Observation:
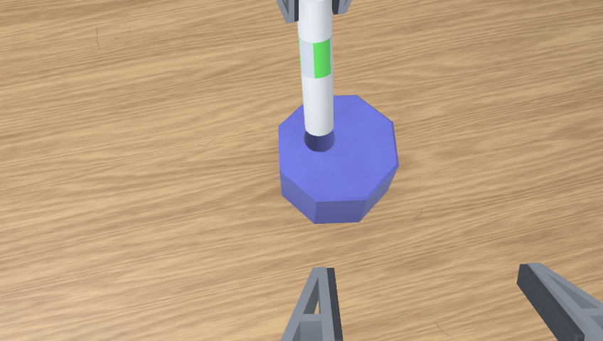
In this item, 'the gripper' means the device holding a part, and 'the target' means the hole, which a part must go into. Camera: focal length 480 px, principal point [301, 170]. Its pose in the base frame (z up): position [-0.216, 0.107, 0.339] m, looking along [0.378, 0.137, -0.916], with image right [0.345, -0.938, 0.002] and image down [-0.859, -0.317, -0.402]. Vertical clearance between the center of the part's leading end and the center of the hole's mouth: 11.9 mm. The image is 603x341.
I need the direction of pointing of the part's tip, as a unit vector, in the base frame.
[-0.27, -0.17, -0.95]
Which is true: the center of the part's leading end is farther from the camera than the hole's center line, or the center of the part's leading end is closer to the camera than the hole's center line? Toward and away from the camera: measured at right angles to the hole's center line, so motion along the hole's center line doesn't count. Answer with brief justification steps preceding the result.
Tip at [319, 127], hole at [319, 138]
Gap along the axis ≈ 11.9 mm
Pushed straight in, it lands at [318, 135]
Its miss has a component of 2.4 px farther from the camera
Scale that way ≈ 1.3 px/mm
Offset = 2.4 / 1.3 = 1.8 mm
Answer: Farther
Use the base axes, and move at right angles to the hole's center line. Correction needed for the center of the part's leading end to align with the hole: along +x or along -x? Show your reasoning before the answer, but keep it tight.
Move right ≈ 0.7 mm, along [0.27, -0.96, 0.00]
Move farther from the camera ≈ -1.9 mm, along [0.96, 0.27, 0.00]
x: 0.7 × 0.27 + -1.9 × 0.96 = -1.6 mm
Answer: -x
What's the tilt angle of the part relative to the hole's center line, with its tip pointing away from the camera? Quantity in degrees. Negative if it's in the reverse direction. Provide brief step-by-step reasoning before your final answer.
If it were straight, the part would be seen about 29° from end-on
It's seen about 47° from end-on
Its back end leans 47 - 29 = 18° farther from the camera, so its tip points closer to the camera
Answer: -18
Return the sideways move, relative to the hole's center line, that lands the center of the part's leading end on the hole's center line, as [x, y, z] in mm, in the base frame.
[-1.6, -1.2, 0.0]
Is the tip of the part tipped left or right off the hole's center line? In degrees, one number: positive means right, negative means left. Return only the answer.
5
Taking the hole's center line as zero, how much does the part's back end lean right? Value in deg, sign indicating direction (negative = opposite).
-5
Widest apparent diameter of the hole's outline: 31 px
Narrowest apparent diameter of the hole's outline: 28 px
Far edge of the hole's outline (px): [320, 124]
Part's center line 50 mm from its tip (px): [316, 64]
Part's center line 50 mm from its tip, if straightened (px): [322, 84]
